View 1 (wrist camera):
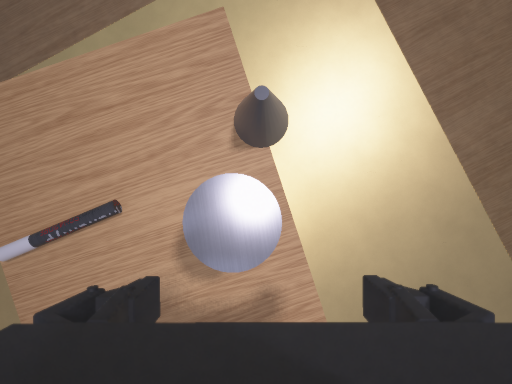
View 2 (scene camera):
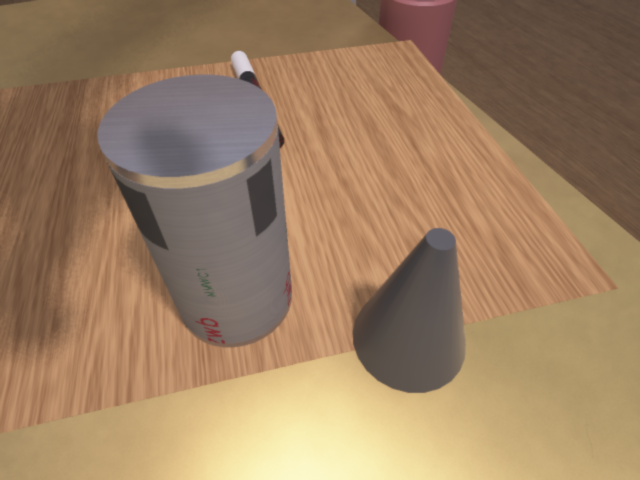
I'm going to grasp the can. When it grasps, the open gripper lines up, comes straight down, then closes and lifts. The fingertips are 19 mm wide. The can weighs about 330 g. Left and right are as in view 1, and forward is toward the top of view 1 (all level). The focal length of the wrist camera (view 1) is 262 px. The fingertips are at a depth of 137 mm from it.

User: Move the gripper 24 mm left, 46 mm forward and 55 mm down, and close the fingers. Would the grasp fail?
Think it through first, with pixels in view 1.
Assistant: Open fingertips: (155, 203) and (299, 202)
Their height above the table: 103 mm
Way in: clear.
The fingers overlap it by 19 mm from their tips.
Width at the pads: 66 mm
Once gripped, the pads press on it about 5° from head-on.
Weight: about 330 g
Center of mass: (239, 214), 12 mm horizontally from the middle of where it's gripped
The pads can hold that.
Answer: No

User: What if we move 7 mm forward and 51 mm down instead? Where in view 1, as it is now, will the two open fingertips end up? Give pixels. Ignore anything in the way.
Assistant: (187, 257) and (334, 256)

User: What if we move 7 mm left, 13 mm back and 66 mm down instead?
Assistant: (183, 279) and (319, 278)

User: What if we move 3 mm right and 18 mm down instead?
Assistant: (177, 283) and (355, 283)

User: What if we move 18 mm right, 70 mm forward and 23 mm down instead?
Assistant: (202, 168) and (377, 166)
